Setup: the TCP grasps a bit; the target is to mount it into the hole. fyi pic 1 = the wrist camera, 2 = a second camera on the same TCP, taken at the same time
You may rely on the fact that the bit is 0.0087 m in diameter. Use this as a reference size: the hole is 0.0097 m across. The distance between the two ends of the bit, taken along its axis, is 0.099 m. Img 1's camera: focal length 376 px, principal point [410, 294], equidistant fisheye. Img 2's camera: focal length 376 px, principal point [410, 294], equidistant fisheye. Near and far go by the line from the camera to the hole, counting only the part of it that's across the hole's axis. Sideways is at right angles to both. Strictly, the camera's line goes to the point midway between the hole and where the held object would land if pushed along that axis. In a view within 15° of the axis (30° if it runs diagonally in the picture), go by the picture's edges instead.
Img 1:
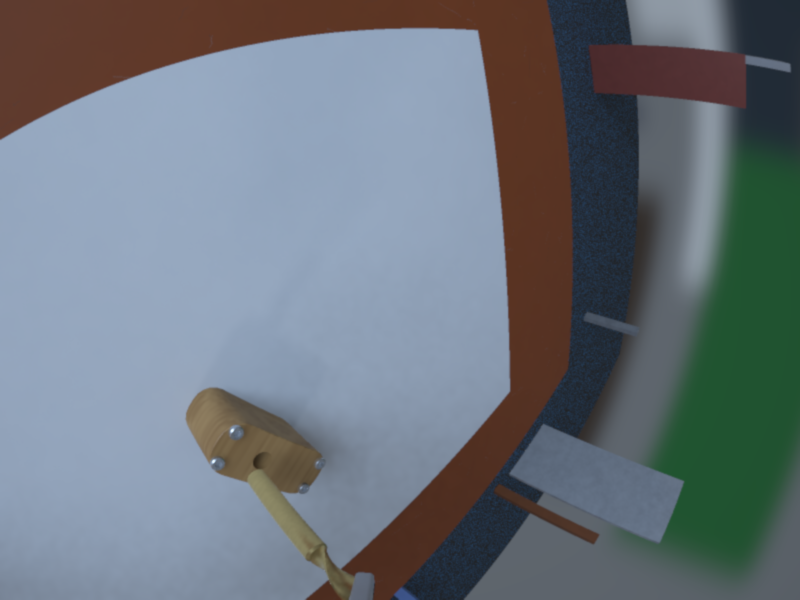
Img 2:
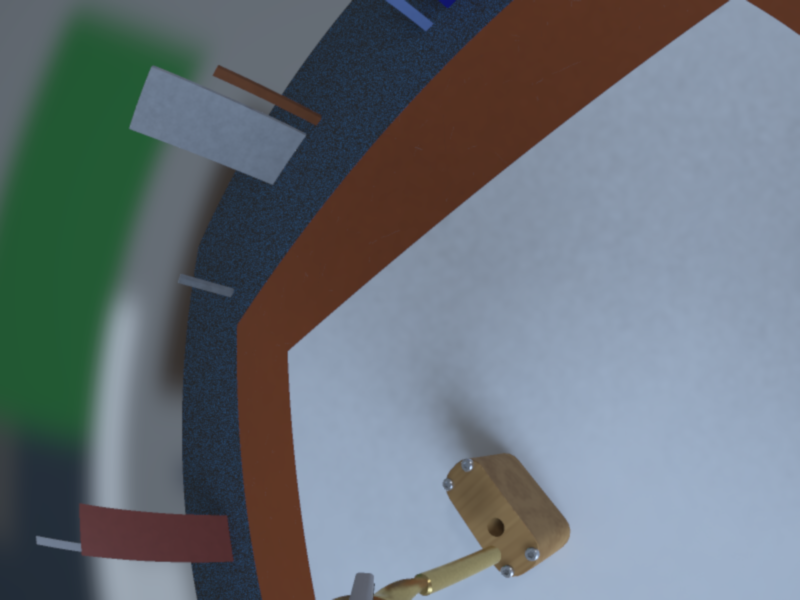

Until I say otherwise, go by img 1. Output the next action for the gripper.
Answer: Shift the bit 7 mm right and 10 mm farther from the camera. Then push it straight in.
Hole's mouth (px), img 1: [262, 460]
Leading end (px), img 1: [256, 476]
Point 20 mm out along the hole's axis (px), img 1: [285, 487]
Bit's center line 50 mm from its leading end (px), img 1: [328, 565]
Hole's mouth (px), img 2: [495, 527]
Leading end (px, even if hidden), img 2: [493, 554]
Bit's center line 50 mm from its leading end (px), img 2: [408, 589]
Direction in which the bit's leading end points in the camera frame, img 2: [0.70, 0.26, 0.66]
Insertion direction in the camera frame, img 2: [0.72, 0.24, 0.65]
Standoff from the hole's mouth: 15 mm
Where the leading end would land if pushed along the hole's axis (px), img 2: [511, 545]
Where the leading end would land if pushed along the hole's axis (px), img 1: [240, 456]
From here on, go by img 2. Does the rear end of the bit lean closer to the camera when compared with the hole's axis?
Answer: Yes
